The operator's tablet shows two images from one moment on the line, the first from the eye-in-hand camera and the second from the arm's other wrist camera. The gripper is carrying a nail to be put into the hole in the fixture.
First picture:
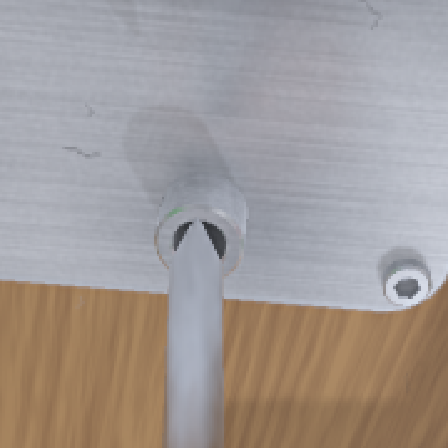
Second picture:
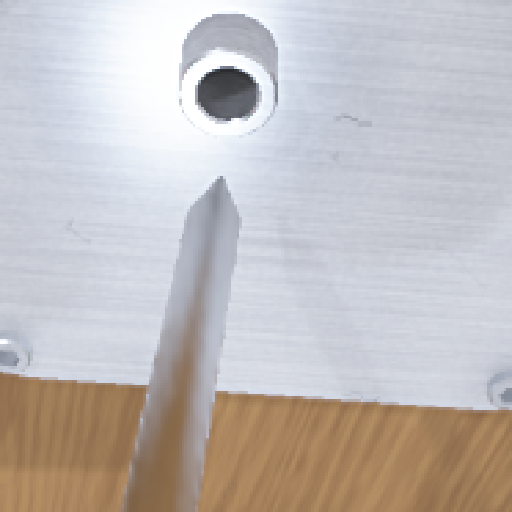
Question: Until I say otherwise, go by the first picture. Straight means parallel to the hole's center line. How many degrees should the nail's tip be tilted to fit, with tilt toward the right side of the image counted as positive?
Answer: 5°

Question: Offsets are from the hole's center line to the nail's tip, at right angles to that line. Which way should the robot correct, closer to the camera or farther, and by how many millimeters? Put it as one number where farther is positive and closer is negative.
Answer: +6.3 mm

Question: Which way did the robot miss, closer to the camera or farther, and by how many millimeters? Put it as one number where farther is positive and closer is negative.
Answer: -6.3 mm

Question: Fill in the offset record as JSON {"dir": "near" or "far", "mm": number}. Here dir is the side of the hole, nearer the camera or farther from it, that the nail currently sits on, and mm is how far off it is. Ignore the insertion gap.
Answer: {"dir": "near", "mm": 6.3}

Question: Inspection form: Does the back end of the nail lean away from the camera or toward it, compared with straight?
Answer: The back end leans 5° away from the camera.

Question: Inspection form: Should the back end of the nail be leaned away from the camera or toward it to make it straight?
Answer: The back end should be leaned 5° toward the camera.

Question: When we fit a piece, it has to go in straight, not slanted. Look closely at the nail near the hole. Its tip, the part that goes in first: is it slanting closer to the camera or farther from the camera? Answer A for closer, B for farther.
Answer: A
